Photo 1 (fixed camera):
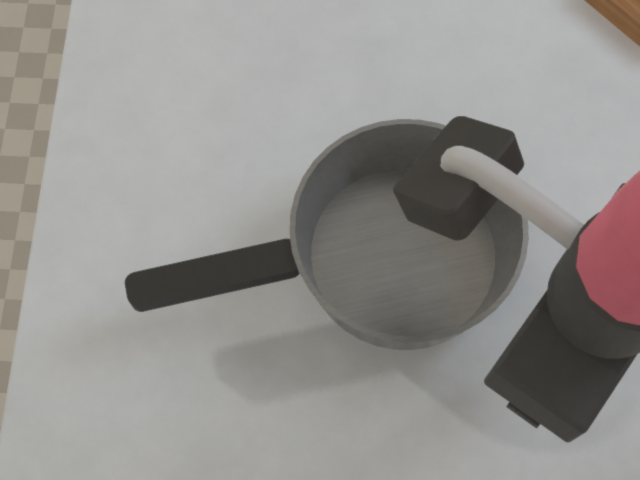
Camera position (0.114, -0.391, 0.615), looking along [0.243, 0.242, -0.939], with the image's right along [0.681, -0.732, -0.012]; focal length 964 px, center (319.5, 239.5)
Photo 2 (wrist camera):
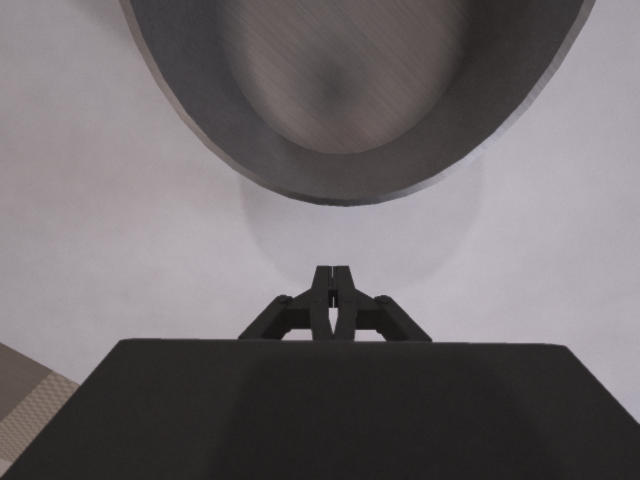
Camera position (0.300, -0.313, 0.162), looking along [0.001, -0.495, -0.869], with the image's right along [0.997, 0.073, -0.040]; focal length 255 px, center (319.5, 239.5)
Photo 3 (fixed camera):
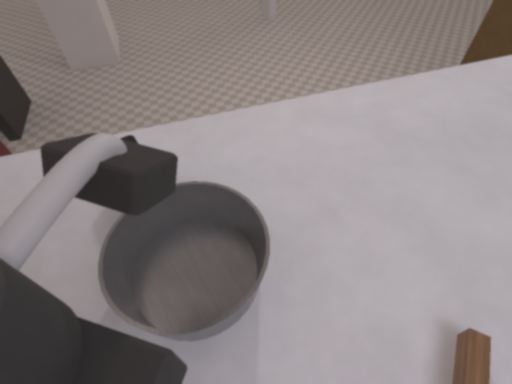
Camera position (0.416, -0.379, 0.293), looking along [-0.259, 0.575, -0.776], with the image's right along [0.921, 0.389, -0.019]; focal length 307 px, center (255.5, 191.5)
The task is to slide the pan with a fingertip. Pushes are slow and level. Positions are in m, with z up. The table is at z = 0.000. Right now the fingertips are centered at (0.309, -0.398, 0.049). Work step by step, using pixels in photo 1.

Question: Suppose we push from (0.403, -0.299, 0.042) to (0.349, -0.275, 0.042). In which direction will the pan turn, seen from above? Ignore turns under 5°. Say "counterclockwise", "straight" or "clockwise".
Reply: Center of mass: (395, 247)
Path: (527, 145) to (446, 178)
Looking along the push, its line passes 0.024 m right of the center of mass.
Pushing on the right turns it counterclockwise.
Answer: counterclockwise
